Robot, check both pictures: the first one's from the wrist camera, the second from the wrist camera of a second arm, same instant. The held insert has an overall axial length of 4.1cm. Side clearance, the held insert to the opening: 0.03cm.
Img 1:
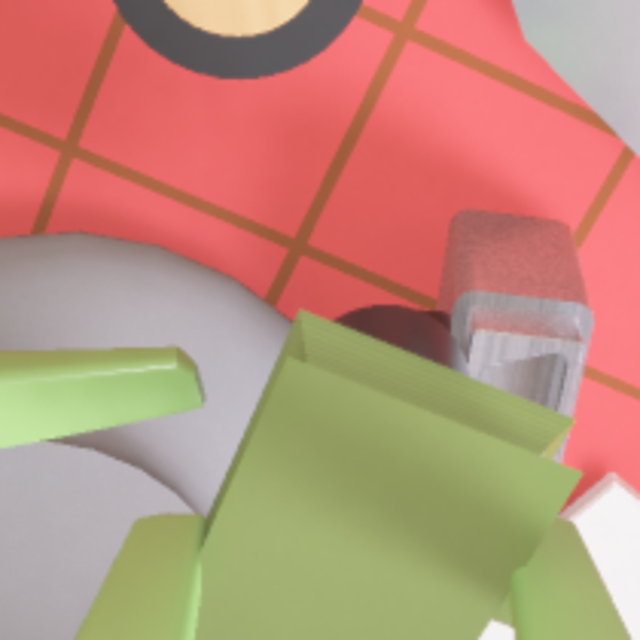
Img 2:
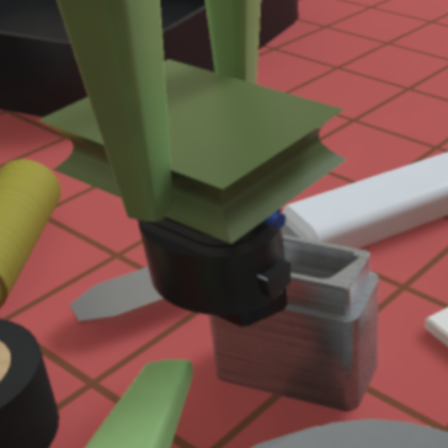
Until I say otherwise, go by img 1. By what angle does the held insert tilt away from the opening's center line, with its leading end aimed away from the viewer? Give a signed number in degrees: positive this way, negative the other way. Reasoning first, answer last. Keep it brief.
If it were straight, the held insert would be seen about 31° from end-on
It's seen about 30° from end-on
Its tail end leans 31 - 30 = 1° toward the viewer, so its leading end points away from the viewer
Answer: 1

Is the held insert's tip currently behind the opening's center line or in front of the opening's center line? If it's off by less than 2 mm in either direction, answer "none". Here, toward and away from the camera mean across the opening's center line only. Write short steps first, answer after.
Img 1: leading end at (375, 381), opening at (507, 440)
Img 2: leading end at (222, 297), opening at (290, 255)
Let g be the gap along the axis, d the offset away from img 1's camera, and s the offset to the right in img 1
s ≈ -17.3 mm
In img 1 it looks -9.3 mm out along the axis: 0.56 g + 0.82 d + 0.07 s = -9.3
In img 2 it looks -7.7 mm out along the axis: 0.82 g - 0.15 d + 0.55 s = -7.7
Solving: g = 0.4 mm, d = -10.1 mm
Answer: In front

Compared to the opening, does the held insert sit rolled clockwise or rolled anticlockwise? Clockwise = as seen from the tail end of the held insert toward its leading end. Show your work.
Across its leading end, its midline runs from (341, 368) to (408, 395)
Matched to the opening, that would run from (338, 377) to (411, 386)
So it's rolled about 16° clockwise
Answer: Clockwise
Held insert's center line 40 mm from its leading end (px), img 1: (353, 571)
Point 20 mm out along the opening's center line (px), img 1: (516, 532)
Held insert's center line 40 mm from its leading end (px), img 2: (192, 120)
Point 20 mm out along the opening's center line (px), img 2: (286, 176)
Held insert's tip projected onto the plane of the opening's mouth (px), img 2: (222, 299)
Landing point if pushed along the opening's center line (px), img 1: (375, 380)

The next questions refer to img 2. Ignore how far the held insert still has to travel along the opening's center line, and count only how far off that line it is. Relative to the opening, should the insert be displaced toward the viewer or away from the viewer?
Away from the viewer
